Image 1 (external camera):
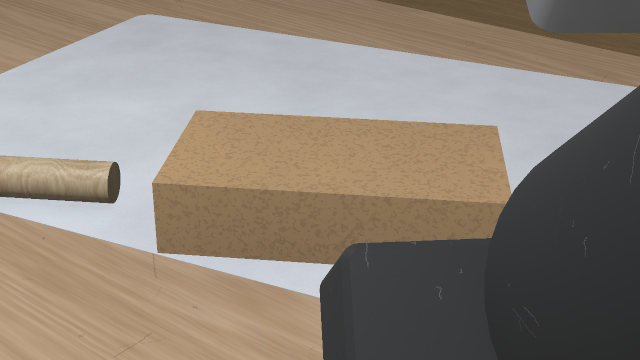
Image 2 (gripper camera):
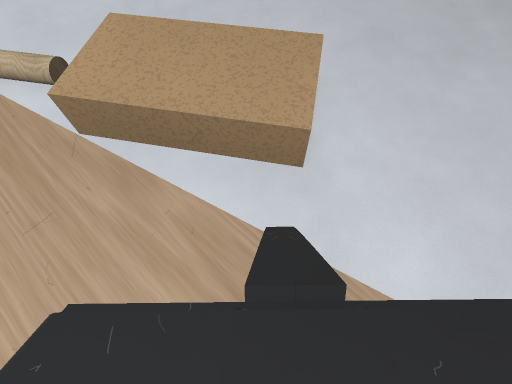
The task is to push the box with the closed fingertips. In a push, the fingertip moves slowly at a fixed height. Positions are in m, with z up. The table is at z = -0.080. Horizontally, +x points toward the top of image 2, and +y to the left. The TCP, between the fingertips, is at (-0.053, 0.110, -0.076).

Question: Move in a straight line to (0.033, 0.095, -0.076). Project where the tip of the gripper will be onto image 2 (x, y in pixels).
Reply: (296, 104)

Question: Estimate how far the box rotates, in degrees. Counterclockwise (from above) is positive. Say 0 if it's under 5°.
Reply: 26
